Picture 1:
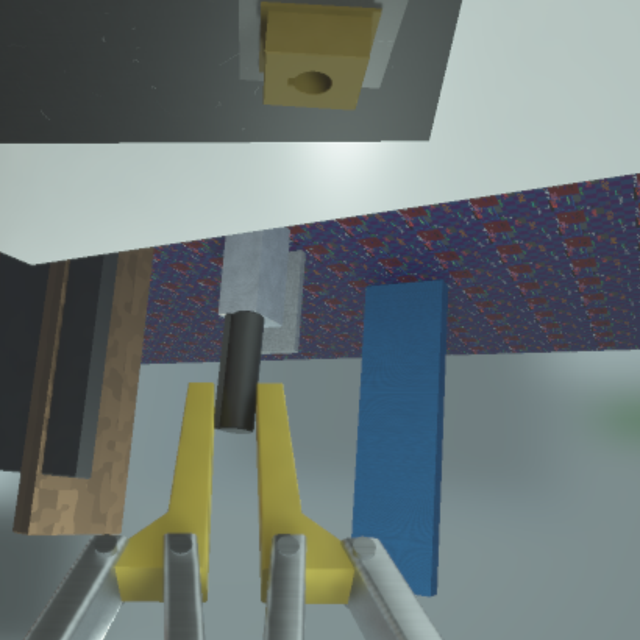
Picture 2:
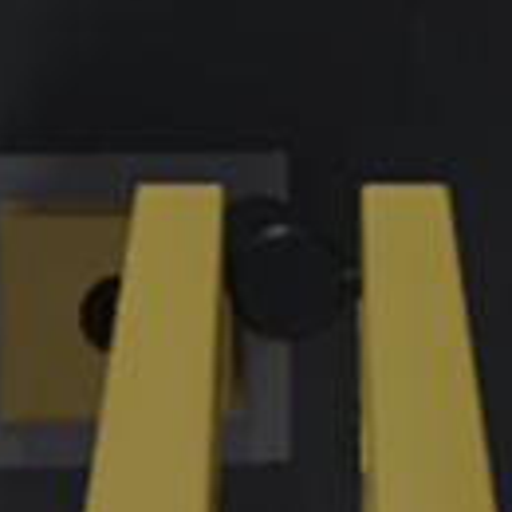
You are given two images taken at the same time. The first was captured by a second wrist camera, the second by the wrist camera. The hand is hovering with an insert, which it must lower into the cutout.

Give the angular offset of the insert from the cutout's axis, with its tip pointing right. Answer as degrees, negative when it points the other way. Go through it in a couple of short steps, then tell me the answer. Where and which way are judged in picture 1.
Tip at (247, 315)
30 mm back along its center line: (236, 424)
If it were straight, that would be at (238, 425)
The difference has a component of 1.3 px left
At about 3.8 px/mm, that's 1.3 / 3.8 = 0.3 mm
Its rear end leans asin(0.3 / 30) = 1° that way, so its tip points right
Answer: 1
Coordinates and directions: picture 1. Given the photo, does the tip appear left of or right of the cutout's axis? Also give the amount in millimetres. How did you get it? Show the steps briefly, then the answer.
Tip at (247, 315), cutout at (312, 83)
Gap along the axis ≈ 63.3 mm
Pushed straight in, it lands at (266, 103)
Its miss has a component of 44.1 px left
Scale that way ≈ 3.58 px/mm
Offset = 44.1 / 3.58 = 12.3 mm
Answer: 12.3 mm left
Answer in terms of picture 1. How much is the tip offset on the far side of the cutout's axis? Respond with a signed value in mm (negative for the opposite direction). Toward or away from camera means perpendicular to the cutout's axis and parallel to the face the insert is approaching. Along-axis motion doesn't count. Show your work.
Tip at (247, 315), cutout at (312, 83)
Gap along the axis ≈ 63.3 mm
Pushed straight in, it lands at (266, 103)
Its miss has a component of 22.2 px farther from the camera
Scale that way ≈ 2.1 px/mm
Offset = 22.2 / 2.1 = 10.6 mm
Answer: 10.6
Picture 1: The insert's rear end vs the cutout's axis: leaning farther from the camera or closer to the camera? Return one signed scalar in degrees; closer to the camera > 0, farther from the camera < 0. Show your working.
If it were straight, the insert would be seen about 75° from end-on
It's seen about 71° from end-on
Its rear end leans 75 - 71 = 4° closer to the camera, so its tip points farther from the camera
Answer: 4
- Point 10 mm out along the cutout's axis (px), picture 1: (310, 117)
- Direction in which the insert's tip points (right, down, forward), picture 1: [0.11, -0.97, 0.23]
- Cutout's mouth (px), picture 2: (122, 316)
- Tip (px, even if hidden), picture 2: (256, 243)
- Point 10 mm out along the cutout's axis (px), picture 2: (122, 322)
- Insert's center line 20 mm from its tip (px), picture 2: (275, 268)
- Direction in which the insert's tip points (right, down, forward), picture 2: [-0.08, -0.06, 0.99]
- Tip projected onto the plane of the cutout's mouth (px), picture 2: (222, 226)
